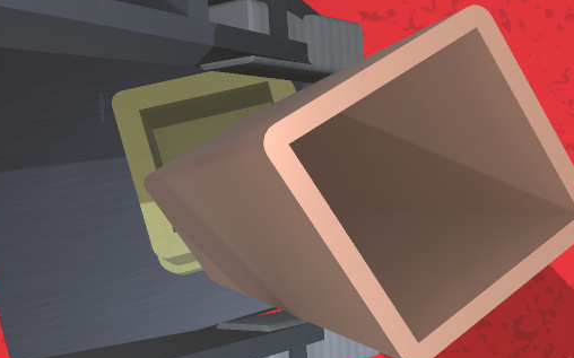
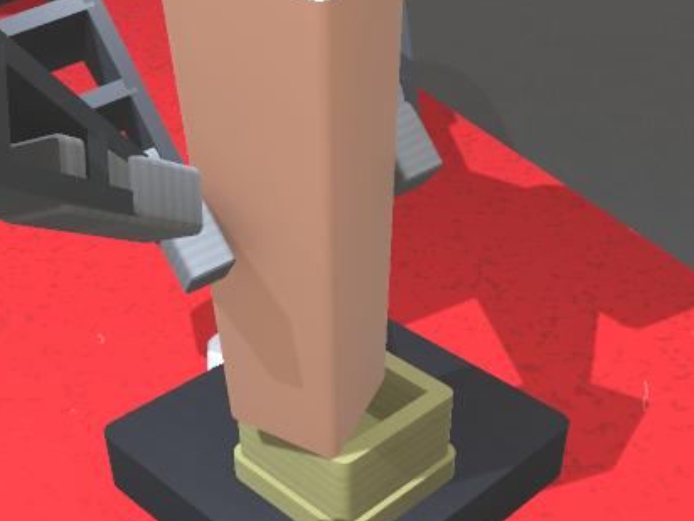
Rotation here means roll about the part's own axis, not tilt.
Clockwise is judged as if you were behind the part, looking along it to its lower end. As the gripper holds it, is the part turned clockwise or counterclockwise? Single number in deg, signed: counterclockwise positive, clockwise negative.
+30
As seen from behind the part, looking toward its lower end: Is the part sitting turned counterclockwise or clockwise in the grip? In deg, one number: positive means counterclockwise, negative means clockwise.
+30
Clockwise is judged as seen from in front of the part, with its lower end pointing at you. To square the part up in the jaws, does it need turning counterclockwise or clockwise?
Counterclockwise
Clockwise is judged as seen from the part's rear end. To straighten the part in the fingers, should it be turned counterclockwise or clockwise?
Clockwise
